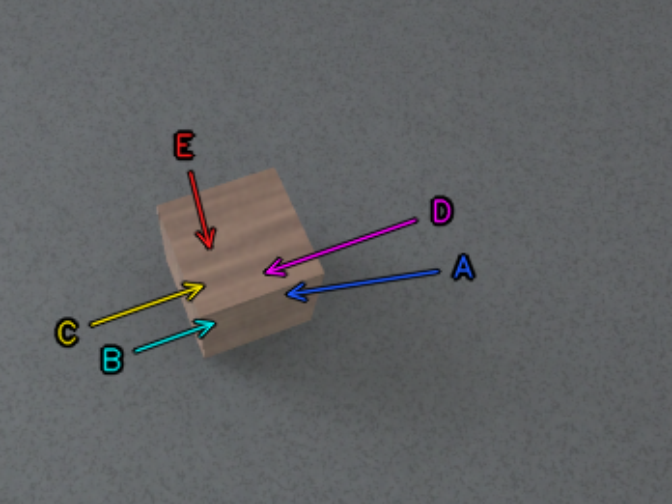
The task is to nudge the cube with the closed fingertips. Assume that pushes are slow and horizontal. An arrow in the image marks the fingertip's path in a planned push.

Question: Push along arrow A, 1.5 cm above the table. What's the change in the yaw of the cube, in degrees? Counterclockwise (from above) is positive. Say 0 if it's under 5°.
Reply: -15
